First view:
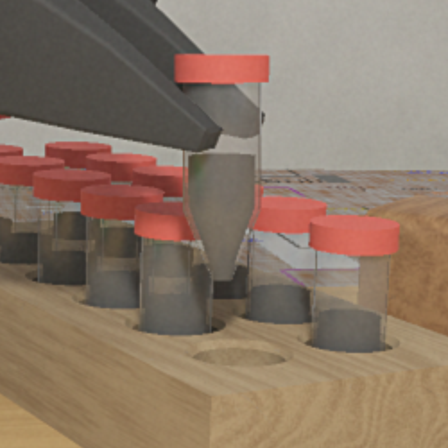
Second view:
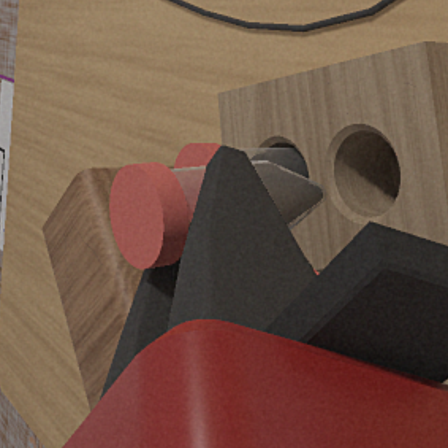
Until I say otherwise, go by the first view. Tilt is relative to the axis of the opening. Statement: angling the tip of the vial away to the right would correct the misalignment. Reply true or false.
false
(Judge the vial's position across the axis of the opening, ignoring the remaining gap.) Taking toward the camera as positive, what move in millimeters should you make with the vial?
2 mm
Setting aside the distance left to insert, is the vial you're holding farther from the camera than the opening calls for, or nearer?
Farther
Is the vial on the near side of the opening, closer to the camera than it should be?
No
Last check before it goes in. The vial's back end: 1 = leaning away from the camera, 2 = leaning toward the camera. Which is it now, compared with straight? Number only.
1
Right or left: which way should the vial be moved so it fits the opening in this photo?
right
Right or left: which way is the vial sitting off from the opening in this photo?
left
